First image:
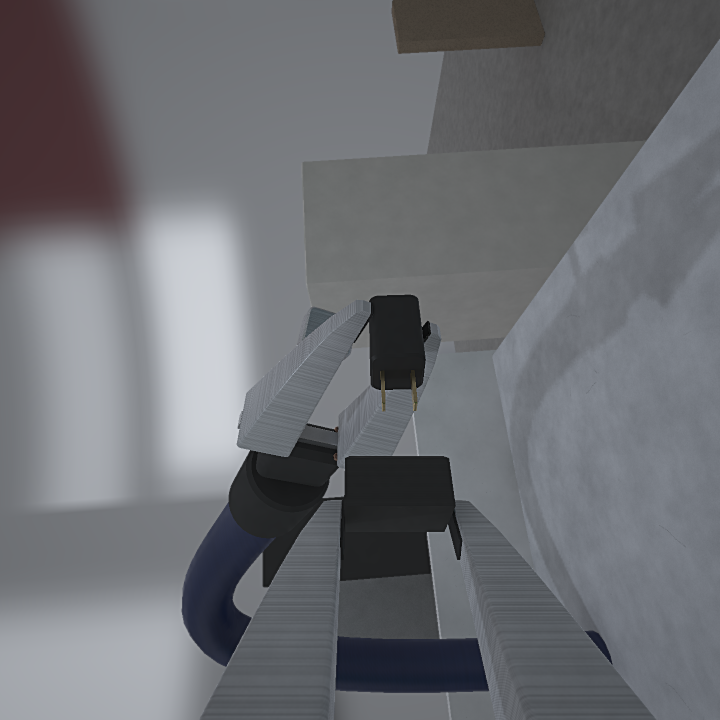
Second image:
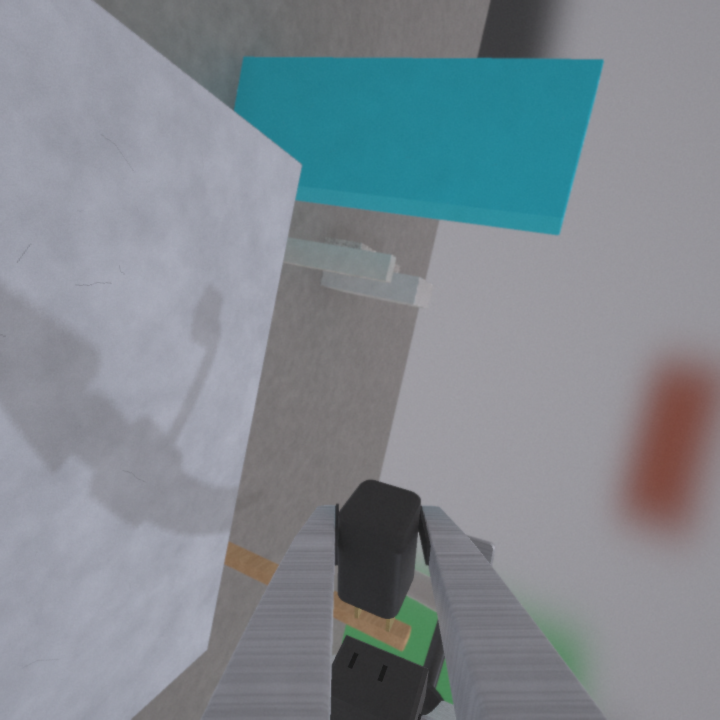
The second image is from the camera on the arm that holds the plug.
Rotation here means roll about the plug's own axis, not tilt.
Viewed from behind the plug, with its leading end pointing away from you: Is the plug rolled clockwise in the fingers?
Yes
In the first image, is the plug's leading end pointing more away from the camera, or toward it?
Toward
